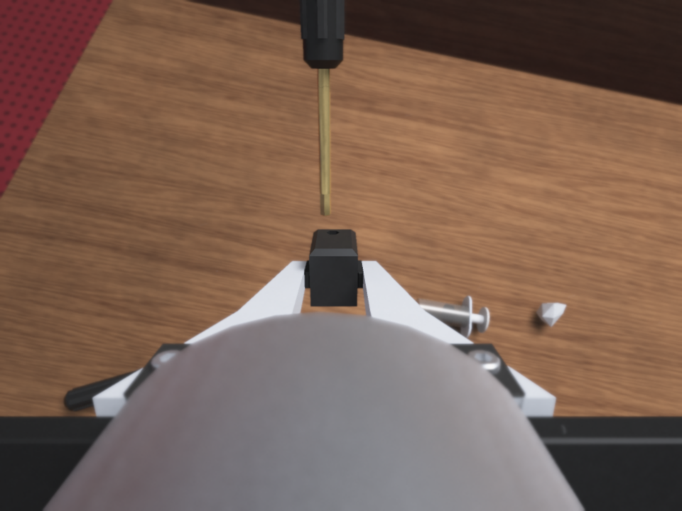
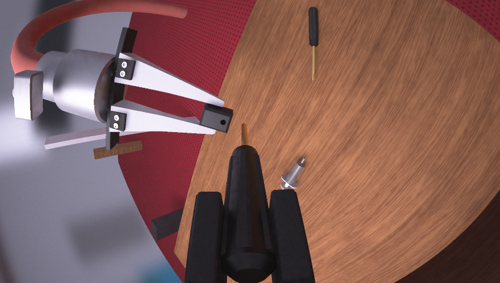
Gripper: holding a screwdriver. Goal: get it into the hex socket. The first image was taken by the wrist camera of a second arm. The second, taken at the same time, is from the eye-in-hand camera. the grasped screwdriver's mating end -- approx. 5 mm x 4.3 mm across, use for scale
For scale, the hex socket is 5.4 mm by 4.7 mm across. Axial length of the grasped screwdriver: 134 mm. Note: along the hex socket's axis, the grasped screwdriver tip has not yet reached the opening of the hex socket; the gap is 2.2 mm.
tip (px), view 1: (325, 214)
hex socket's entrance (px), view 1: (332, 232)
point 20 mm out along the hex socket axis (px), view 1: (332, 183)
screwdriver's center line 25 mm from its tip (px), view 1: (324, 158)
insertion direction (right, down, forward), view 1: [0.00, 0.93, 0.38]
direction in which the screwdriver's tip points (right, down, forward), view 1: [0.00, 0.91, 0.42]
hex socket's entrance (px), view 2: (223, 122)
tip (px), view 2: (244, 125)
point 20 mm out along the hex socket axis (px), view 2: (221, 129)
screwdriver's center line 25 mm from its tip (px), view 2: (244, 135)
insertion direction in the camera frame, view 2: [-0.08, -0.38, 0.92]
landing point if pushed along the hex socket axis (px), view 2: (244, 124)
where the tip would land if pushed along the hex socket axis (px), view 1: (325, 219)
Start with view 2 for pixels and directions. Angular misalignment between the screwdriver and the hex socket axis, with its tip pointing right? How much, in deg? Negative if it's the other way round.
+2
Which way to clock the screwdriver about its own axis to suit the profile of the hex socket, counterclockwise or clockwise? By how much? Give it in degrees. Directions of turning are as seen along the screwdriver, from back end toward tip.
Hard to tell from this view: somewhere between 32° clockwise and 9° counterclockwise. I'd look again from closer, or from another side.
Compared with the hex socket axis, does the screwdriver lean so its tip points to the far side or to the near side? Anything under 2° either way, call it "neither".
neither
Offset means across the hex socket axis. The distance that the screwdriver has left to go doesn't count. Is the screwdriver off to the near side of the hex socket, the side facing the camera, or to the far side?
far
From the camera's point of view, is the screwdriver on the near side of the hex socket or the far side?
The far side.
